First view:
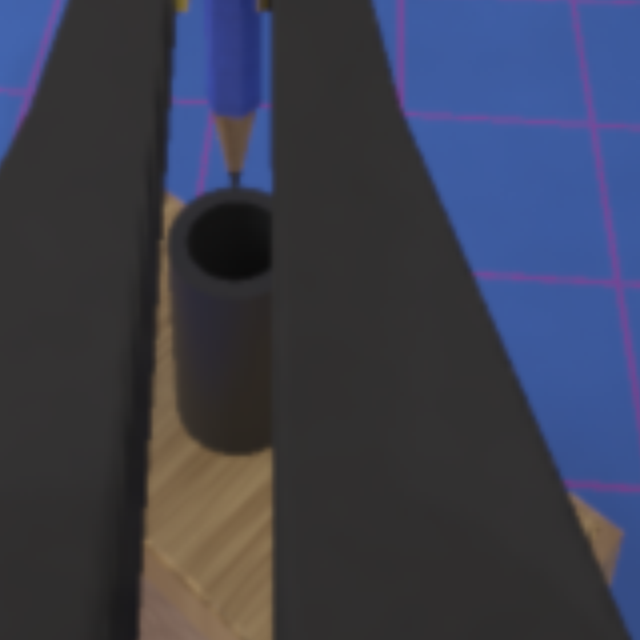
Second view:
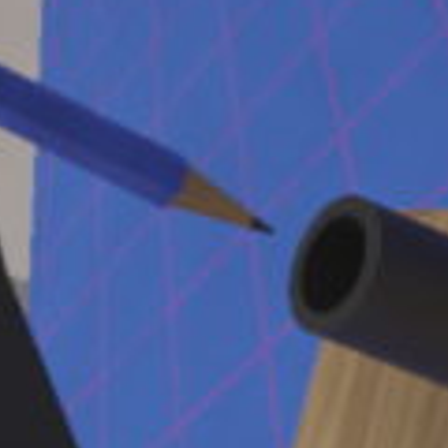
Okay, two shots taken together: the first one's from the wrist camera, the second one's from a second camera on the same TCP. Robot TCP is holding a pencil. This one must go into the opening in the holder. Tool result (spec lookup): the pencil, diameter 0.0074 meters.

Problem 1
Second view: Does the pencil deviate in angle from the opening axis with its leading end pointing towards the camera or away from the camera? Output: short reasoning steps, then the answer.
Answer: If it were straight, the pencil would be seen about 61° from end-on
It's seen about 67° from end-on
Its rear end leans 67 - 61 = 6° away from the camera, so its leading end points towards the camera
Answer: Towards

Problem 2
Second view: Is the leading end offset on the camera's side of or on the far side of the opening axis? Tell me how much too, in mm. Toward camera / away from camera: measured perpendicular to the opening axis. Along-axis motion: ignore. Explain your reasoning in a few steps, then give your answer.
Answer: The second view: leading end at (272, 232), opening at (332, 263)
The first view: leading end at (235, 188), opening at (235, 240)
Let g be the gap along the axis, d the offset away from the second view's camera, and s the offset downward in the second view
s ≈ -0.7 mm
In the second view it looks 8.1 mm out along the axis: 0.85 g + 0.52 d = 8.1
In the first view it looks 0.0 mm across the axis (right is positive): -0.56 d - 0.83 s = 0.0
Solving: g = 8.9 mm, d = 1.0 mm
Answer: Far side, 1.0 mm
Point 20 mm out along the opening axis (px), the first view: (233, 136)
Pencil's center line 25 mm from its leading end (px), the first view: (233, 34)
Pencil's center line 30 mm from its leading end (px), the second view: (67, 129)
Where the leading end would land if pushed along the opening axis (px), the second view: (330, 256)
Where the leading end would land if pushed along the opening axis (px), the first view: (236, 233)
